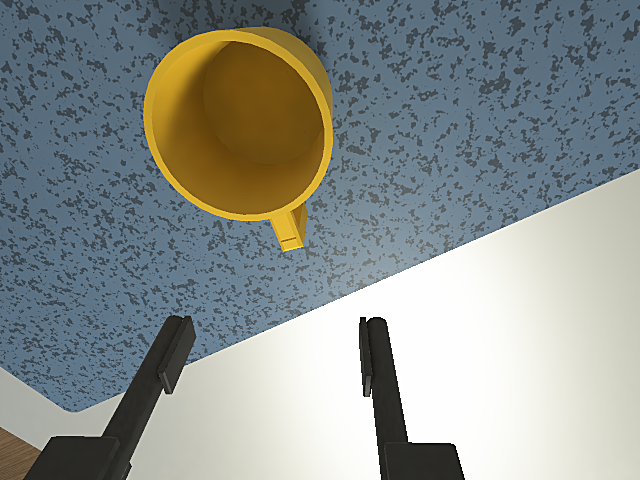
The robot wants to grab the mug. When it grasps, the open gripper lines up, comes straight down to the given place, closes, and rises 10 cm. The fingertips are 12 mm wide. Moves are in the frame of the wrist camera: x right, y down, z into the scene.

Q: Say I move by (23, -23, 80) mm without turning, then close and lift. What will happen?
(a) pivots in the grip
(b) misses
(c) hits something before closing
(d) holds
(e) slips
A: b

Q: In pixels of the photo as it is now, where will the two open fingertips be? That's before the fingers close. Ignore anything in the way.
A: (276, 258) and (382, 259)

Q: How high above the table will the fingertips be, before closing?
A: 47 mm
